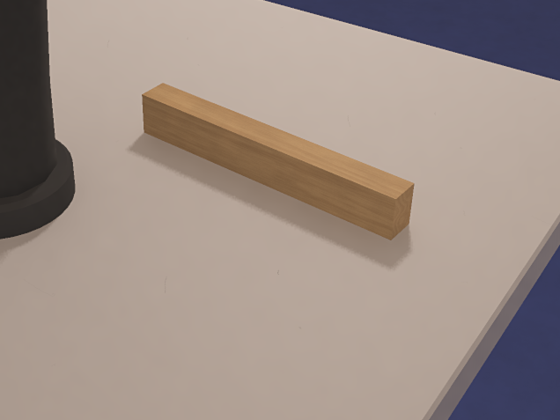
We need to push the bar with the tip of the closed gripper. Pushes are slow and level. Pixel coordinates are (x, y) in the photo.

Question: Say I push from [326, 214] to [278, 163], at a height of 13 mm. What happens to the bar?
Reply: It slides, and turns counterclockwise by about 10° (seen from above).
